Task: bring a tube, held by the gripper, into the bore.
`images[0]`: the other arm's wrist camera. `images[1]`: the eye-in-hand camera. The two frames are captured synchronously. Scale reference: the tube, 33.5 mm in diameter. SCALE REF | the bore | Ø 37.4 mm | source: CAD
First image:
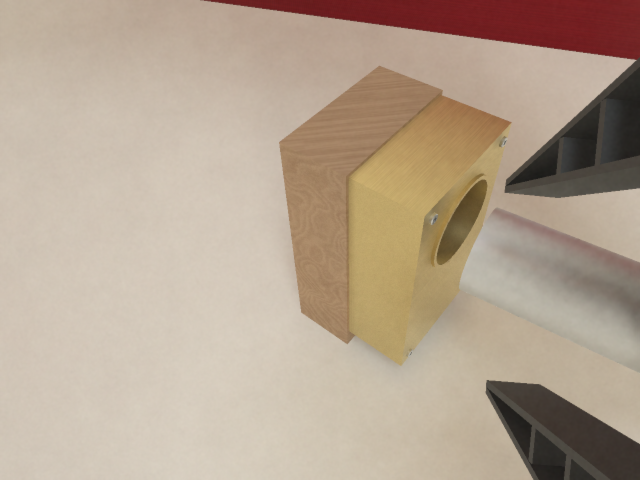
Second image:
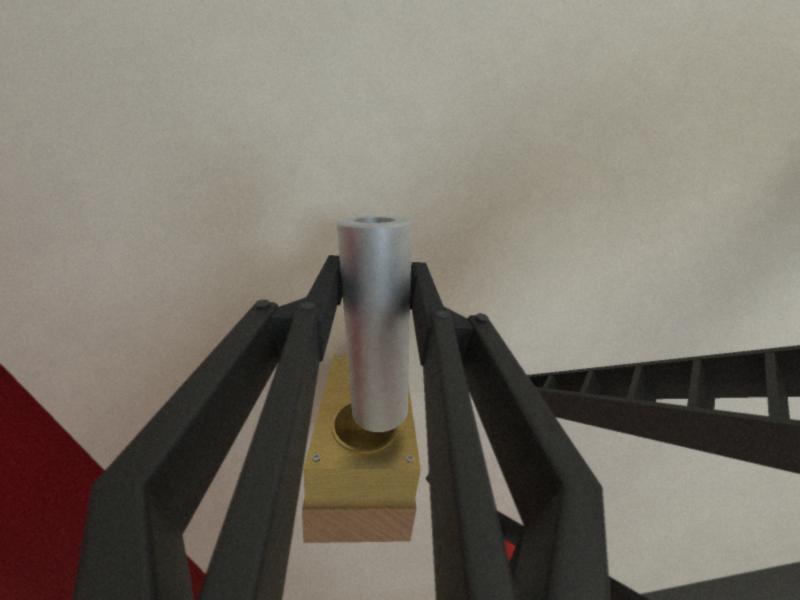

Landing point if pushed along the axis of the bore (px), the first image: (451, 234)
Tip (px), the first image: (479, 249)
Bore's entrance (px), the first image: (462, 223)
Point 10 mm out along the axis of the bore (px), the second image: (366, 409)
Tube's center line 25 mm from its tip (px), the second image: (379, 375)
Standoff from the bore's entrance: 12 mm

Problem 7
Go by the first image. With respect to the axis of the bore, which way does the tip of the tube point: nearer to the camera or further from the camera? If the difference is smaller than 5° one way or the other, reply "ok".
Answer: ok

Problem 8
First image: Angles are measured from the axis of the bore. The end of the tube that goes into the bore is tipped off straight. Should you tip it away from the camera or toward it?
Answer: away
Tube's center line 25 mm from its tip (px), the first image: (546, 277)
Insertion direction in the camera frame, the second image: [-0.10, 0.92, 0.37]

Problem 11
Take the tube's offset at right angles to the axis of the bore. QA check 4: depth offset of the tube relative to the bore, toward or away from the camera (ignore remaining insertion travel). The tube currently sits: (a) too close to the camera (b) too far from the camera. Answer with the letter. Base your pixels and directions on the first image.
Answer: a

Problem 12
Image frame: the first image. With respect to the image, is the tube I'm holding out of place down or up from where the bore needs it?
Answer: down

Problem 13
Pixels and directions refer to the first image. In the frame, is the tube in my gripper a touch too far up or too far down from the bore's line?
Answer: down
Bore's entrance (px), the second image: (365, 422)
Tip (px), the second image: (380, 408)
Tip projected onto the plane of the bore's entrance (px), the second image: (378, 423)
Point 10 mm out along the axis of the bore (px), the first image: (485, 234)

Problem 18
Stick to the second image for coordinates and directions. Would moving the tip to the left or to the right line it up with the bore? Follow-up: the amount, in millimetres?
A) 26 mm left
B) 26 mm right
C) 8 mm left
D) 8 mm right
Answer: C

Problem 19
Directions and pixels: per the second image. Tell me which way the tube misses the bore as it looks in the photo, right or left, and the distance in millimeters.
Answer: Right, 8 millimeters
